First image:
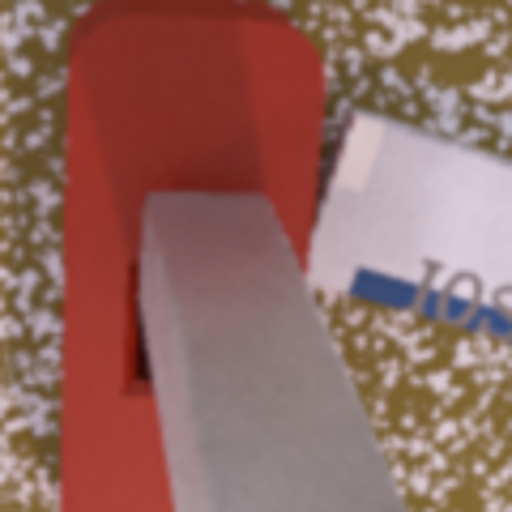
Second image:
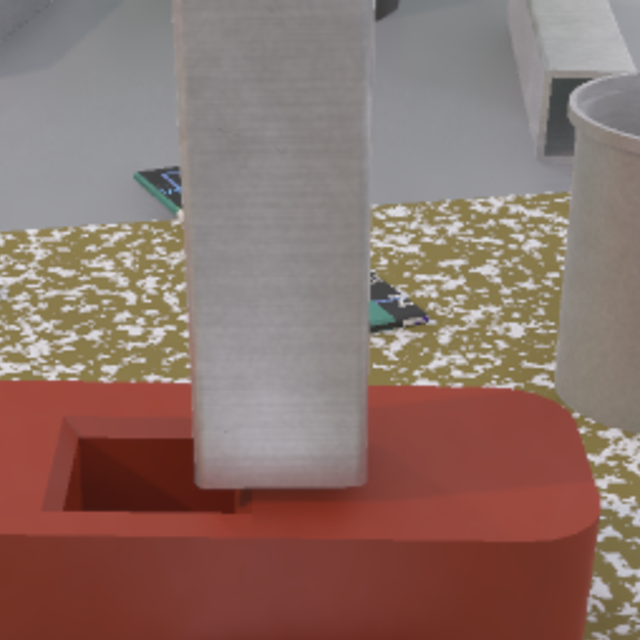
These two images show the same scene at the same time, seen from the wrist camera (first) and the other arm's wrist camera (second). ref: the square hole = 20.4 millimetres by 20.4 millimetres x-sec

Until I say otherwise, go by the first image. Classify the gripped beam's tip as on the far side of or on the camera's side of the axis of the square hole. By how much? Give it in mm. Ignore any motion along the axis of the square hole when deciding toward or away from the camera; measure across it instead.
14.9 mm to the camera's side
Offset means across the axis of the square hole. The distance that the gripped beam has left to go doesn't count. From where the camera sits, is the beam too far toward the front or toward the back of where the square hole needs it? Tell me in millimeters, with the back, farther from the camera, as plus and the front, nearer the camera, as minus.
-14.9 mm
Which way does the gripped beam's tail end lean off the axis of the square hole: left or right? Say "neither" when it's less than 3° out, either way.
neither
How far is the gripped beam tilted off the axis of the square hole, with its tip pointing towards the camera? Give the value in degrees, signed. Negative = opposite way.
2
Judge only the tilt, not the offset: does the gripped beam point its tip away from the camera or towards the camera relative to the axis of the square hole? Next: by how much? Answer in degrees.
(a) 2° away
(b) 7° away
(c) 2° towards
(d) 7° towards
c
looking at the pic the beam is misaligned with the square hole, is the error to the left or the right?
to the right
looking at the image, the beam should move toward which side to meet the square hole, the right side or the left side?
the left side
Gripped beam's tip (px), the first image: (203, 251)
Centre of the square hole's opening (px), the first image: (197, 332)
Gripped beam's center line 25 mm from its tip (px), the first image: (223, 316)
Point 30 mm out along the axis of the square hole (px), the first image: (216, 415)
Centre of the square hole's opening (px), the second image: (153, 462)
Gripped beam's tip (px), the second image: (281, 446)
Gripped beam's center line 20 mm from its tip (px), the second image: (278, 291)
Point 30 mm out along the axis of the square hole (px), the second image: (146, 224)
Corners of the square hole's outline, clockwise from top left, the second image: (77, 423), (238, 425), (234, 505), (60, 502)
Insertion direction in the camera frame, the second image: [-0.01, 0.83, 0.56]
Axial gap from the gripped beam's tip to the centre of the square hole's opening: 2.4 mm
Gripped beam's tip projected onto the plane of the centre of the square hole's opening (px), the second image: (280, 463)
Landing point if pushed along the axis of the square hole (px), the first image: (202, 246)
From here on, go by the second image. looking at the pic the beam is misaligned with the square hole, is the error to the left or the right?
to the right
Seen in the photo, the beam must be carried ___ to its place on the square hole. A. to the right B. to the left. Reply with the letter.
B
